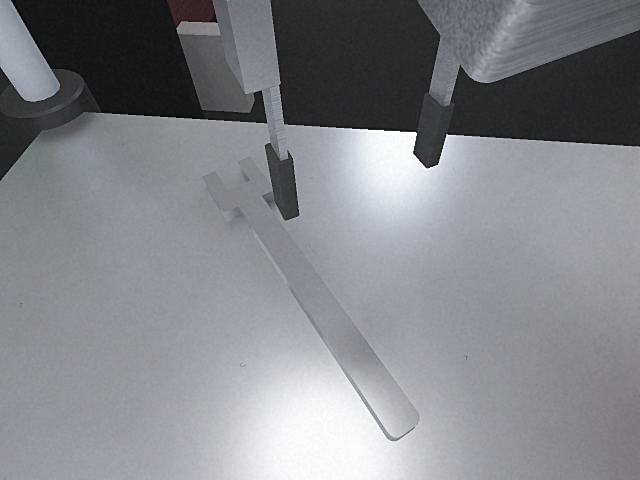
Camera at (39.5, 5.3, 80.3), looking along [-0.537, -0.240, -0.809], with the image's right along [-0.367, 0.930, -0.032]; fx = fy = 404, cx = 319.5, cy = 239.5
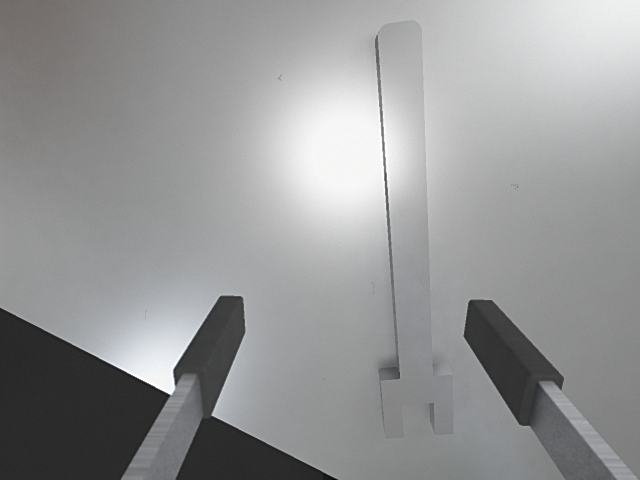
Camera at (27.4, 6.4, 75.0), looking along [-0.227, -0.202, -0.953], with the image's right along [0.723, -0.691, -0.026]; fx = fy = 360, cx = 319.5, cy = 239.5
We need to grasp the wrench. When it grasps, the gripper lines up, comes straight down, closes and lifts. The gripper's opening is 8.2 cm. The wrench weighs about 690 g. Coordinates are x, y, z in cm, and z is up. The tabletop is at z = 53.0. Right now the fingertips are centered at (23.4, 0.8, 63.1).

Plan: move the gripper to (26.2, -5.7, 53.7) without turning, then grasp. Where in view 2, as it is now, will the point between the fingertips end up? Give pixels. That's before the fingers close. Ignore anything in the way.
(446, 282)

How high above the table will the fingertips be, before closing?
0.7 cm

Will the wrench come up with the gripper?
Yes

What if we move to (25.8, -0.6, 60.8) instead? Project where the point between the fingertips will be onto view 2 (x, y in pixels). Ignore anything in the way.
(414, 276)

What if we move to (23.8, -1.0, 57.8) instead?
(377, 283)

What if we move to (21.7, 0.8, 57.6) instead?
(323, 284)

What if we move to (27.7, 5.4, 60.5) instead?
(352, 138)
